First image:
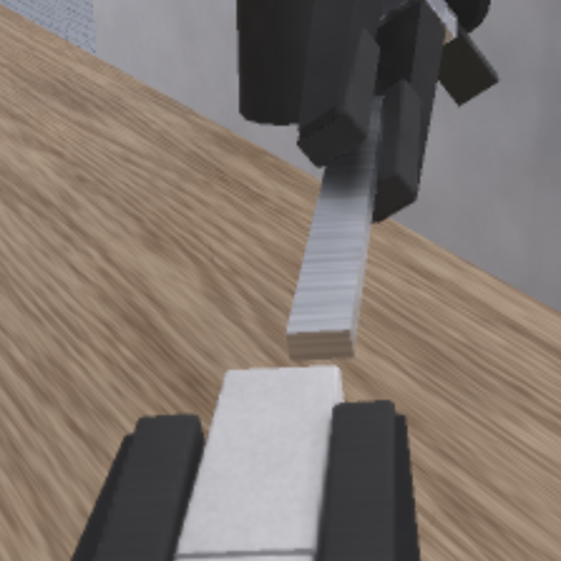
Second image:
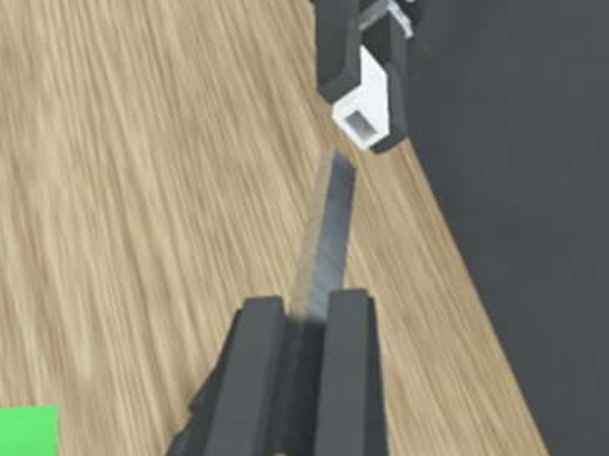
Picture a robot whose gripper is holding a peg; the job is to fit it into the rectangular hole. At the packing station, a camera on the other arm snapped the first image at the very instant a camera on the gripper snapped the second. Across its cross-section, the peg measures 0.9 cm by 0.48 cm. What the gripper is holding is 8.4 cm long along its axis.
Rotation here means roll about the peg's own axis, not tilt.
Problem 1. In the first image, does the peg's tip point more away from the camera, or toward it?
toward

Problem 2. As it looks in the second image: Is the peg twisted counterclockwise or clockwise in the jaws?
counterclockwise

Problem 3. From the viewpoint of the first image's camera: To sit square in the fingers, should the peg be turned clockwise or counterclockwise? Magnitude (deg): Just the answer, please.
counterclockwise, 31 degrees

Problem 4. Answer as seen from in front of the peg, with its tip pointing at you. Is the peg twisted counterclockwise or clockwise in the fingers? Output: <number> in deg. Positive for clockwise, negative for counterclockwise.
31
